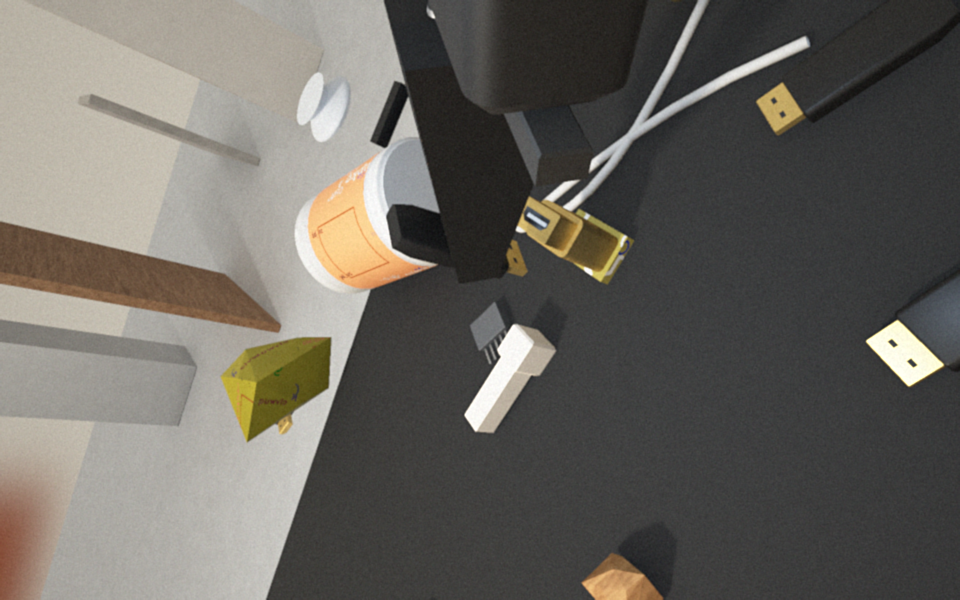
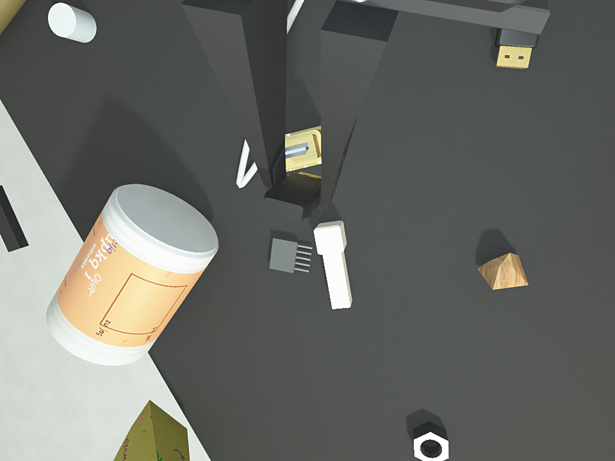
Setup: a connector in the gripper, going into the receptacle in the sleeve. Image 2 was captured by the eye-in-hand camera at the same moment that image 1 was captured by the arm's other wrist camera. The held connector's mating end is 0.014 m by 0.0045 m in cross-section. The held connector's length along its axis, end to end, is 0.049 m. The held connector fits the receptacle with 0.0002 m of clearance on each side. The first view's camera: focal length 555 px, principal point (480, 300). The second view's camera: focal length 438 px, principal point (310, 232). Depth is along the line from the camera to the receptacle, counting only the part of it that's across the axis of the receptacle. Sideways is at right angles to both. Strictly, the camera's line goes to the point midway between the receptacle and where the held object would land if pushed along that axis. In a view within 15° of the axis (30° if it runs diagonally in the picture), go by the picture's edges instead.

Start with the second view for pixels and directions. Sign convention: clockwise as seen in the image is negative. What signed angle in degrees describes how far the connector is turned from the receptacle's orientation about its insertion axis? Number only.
-25
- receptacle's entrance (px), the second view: (293, 151)
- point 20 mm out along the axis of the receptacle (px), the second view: (283, 153)
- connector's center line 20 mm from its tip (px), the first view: (472, 247)

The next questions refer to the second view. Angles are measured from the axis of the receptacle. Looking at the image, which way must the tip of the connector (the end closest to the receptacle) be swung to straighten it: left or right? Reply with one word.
left

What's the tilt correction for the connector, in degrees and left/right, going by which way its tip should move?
3° left
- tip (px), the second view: (314, 179)
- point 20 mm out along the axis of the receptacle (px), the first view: (495, 200)

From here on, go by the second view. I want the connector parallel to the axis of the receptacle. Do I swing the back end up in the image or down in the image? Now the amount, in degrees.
up, 6°

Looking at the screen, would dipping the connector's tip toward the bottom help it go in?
Yes
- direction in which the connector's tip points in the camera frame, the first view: [0.80, 0.17, 0.57]
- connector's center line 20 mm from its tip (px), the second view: (303, 190)

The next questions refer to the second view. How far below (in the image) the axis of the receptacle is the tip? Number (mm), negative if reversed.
12.5

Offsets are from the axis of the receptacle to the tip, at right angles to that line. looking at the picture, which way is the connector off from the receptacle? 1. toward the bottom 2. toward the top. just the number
1
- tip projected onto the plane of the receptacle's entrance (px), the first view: (526, 263)
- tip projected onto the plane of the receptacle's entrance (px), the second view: (315, 178)
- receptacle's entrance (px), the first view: (535, 219)
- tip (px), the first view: (518, 260)
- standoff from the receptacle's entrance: 4.2 mm

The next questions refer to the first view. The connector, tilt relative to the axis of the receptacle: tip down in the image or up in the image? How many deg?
up, 4°

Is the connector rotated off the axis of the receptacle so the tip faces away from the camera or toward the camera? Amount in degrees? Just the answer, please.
toward, 5°
